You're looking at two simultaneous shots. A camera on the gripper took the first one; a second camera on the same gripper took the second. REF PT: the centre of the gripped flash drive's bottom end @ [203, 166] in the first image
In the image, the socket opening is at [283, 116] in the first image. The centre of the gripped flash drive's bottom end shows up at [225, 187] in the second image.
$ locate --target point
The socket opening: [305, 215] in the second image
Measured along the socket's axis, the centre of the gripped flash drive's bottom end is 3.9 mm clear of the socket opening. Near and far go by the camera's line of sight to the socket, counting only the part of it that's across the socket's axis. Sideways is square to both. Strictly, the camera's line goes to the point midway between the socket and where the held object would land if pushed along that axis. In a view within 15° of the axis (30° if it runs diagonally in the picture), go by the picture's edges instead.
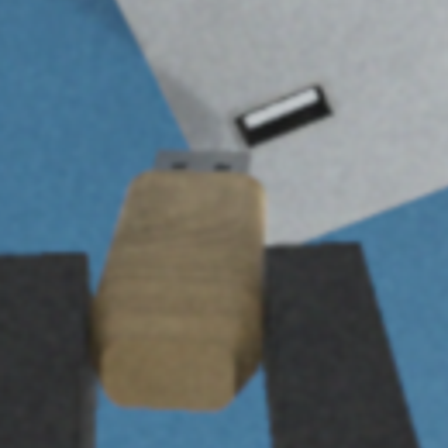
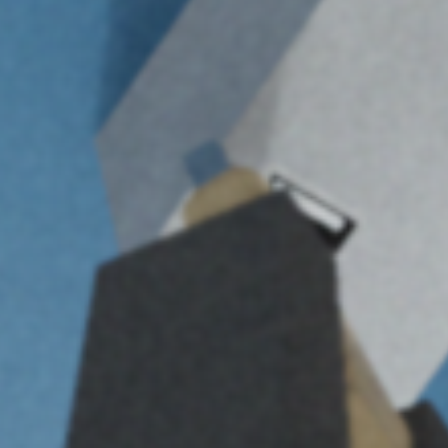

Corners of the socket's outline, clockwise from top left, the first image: [232, 118], [319, 82], [334, 114], [248, 150]
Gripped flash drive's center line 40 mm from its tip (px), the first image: [175, 332]
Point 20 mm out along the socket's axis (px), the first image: [277, 180]
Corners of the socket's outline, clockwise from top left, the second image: [273, 172], [359, 222], [335, 256], [249, 206]
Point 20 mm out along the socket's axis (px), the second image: [351, 303]
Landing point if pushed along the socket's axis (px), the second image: [219, 173]
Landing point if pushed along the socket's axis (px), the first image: [206, 153]
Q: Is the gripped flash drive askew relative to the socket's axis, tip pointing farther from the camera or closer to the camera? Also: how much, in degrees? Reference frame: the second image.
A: Closer, 1.6 deg
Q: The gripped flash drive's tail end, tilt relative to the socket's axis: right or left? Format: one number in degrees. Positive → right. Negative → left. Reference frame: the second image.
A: 0.8
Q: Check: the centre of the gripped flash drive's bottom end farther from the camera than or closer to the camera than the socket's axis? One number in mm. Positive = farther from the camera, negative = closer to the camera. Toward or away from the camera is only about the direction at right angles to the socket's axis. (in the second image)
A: -9.3
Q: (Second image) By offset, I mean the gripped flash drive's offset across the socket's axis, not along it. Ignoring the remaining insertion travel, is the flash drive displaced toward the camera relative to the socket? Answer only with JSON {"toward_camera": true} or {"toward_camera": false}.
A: {"toward_camera": true}
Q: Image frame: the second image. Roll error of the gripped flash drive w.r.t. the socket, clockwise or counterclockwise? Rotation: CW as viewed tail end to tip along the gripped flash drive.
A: Clockwise
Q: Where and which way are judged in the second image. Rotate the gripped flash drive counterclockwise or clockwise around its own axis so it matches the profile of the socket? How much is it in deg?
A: Counterclockwise, 25.0 deg
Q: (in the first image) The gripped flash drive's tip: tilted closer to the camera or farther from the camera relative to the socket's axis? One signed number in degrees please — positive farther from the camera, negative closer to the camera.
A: 0.9
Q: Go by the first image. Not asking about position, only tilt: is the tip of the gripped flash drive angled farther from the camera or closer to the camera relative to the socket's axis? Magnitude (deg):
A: Farther, 0.9 deg
